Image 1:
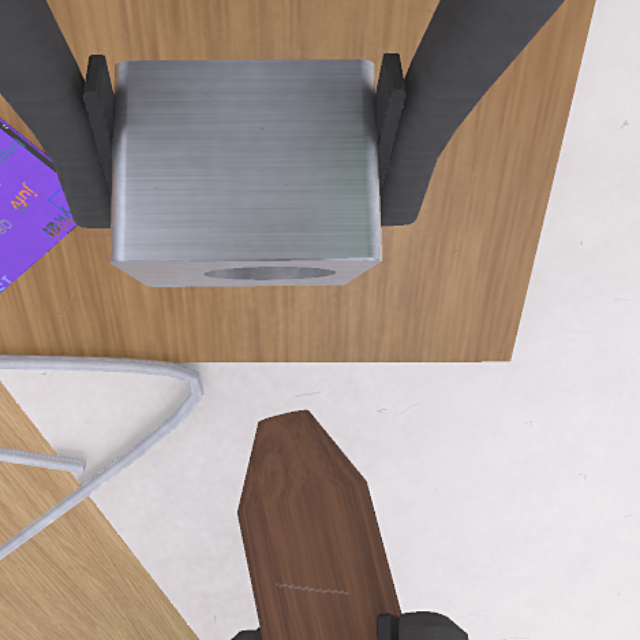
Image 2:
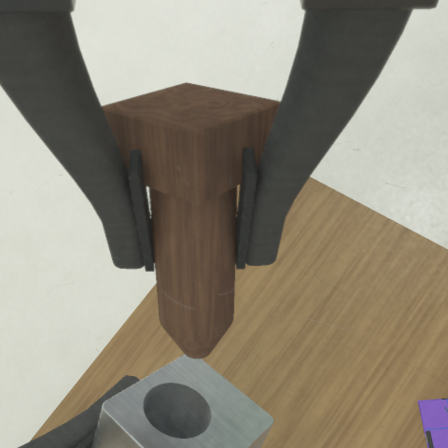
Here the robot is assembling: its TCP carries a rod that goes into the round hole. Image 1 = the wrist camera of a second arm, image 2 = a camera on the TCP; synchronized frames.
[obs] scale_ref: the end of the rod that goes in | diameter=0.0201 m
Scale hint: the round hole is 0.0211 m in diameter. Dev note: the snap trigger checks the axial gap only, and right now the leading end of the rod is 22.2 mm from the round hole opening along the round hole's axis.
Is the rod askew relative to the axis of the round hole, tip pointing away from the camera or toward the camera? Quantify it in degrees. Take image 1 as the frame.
away, 11°

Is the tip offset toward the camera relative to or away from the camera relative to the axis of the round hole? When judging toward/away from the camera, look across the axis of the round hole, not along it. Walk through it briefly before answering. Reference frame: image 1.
Image 1: tip at (283, 416), round hole at (269, 273)
Image 2: tip at (197, 348), round hole at (177, 409)
Let g be the gap along the axis, d the offset away from image 1's camera, and s the offset to the right in image 1
s ≈ 1.8 mm
In image 1 it looks 22.3 mm out along the axis: 1.0 g + 0.1 d = 22.3
In image 2 it looks 17.2 mm out along the axis: 0.69 g + 0.66 d + 0.3 s = 17.2
Solving: g = 22.1 mm, d = 2.2 mm
Answer: away

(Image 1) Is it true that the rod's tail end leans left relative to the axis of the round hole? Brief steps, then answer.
Tip at (283, 416)
30 mm back along its center line: (332, 628)
If it were straight, that would be at (287, 623)
The difference has a component of 44.0 px right
At about 6.85 px/mm, that's 44.0 / 6.85 = 6.4 mm
Its tail end leans asin(6.4 / 30) = 12° that way, so its tip points left
Answer: no
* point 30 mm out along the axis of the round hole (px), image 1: (272, 470)
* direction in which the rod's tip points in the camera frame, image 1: [-0.22, -0.91, 0.36]
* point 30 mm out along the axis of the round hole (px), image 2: (205, 334)
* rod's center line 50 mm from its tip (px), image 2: (193, 184)
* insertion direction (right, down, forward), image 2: [-0.28, 0.81, 0.52]
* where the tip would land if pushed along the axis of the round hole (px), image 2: (177, 401)
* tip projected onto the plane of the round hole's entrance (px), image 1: (281, 275)

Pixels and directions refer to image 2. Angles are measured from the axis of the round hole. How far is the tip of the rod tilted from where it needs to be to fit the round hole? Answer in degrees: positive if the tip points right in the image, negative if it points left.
+16°

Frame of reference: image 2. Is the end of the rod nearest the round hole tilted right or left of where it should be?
right
